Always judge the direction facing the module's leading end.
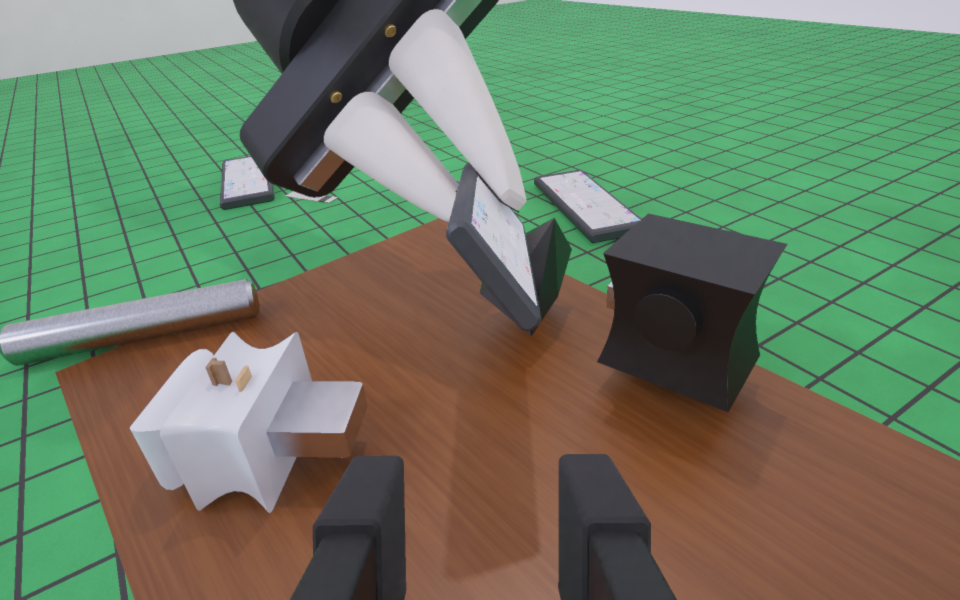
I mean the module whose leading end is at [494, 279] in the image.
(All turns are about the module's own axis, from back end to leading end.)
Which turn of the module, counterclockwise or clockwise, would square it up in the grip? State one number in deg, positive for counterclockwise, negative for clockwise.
9

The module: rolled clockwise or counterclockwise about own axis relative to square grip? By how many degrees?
Clockwise, 9 degrees

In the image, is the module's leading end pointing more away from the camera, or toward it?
Toward
